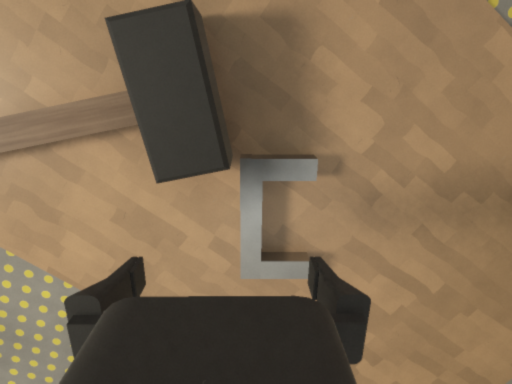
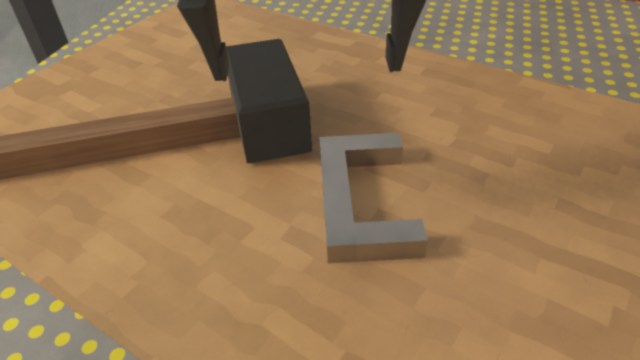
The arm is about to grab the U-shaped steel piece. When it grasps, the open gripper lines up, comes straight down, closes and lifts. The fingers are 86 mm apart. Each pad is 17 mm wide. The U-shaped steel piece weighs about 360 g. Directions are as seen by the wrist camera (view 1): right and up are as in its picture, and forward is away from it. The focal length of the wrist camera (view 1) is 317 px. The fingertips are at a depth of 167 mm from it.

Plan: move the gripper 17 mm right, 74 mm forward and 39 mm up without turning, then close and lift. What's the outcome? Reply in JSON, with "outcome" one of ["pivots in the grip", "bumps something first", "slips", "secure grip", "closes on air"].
{"outcome": "secure grip"}
